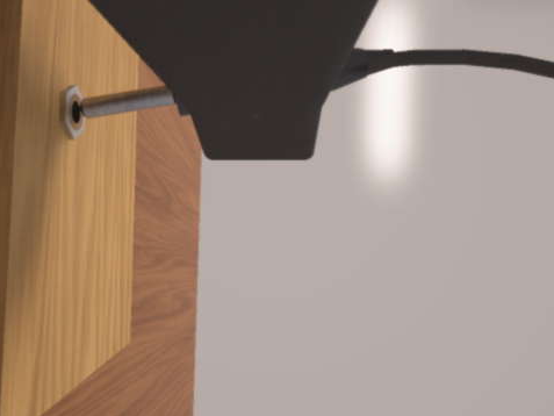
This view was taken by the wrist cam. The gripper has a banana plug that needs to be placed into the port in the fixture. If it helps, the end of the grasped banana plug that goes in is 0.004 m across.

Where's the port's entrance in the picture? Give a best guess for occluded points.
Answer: (75, 112)

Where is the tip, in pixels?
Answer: (82, 109)

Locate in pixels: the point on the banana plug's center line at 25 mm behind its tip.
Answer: (212, 87)

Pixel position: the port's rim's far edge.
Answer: (80, 112)

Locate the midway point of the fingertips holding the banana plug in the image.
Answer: (259, 96)

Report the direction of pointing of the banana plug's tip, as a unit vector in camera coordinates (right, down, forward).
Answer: [-0.98, 0.18, -0.08]

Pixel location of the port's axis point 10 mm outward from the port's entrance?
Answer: (128, 112)

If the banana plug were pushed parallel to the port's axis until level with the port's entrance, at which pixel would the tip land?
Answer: (75, 109)

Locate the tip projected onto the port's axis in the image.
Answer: (82, 112)

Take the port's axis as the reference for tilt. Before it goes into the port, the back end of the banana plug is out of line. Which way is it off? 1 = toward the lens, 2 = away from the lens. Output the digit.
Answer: 2

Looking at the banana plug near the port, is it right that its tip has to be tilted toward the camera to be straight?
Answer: No

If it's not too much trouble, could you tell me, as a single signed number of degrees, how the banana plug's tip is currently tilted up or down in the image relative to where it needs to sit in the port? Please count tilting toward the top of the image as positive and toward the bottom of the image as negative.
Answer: -9°

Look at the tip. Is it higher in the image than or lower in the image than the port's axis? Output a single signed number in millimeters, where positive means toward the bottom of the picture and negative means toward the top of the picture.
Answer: -1

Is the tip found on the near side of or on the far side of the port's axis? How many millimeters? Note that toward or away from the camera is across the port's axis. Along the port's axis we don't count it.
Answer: 0 mm
